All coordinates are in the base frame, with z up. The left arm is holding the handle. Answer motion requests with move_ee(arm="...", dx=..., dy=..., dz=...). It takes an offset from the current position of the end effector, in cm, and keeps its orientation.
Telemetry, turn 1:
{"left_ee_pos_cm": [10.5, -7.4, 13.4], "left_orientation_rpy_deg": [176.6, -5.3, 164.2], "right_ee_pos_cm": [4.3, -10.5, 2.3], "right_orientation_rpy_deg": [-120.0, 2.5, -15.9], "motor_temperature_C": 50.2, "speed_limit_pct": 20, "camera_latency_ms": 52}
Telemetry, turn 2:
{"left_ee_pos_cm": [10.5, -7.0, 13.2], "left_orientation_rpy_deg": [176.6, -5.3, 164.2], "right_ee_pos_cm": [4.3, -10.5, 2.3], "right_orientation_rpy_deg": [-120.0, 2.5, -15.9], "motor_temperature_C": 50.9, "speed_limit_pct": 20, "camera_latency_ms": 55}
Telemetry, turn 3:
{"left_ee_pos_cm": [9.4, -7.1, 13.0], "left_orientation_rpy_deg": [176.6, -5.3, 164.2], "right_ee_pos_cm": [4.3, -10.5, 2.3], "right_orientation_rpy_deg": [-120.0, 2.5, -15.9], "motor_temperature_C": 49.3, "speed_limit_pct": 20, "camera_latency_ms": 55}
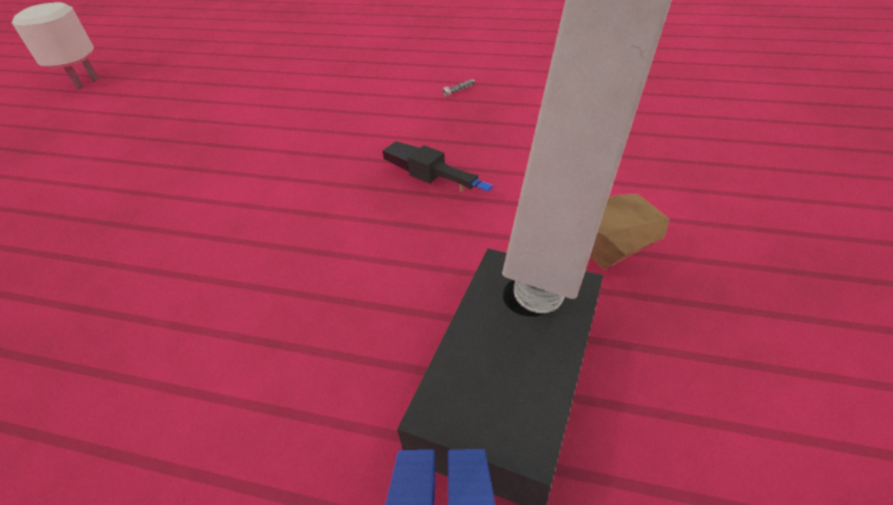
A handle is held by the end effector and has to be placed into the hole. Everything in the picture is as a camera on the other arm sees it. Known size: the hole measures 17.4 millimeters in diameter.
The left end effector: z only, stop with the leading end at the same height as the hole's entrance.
move_ee(arm="left", dx=0.0, dy=0.0, dz=-0.4)
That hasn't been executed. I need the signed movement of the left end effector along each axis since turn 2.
[-1.1, -0.1, -0.2]
